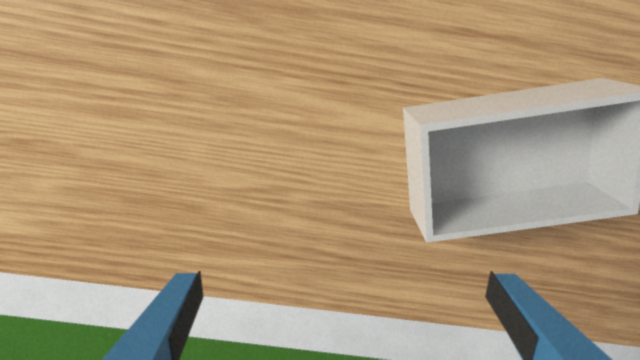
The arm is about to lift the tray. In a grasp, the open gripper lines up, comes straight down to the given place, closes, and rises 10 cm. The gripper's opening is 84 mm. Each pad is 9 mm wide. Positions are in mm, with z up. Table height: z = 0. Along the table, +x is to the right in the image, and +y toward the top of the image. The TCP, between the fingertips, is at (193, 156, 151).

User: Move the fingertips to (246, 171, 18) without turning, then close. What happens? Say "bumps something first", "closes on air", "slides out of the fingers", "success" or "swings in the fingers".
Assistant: success

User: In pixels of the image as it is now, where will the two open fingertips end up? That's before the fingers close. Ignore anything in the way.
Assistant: (347, 123) and (489, 124)

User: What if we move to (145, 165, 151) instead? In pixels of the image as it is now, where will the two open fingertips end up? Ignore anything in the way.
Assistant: (27, 262) and (323, 262)

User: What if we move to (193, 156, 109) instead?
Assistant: (229, 217) and (444, 217)
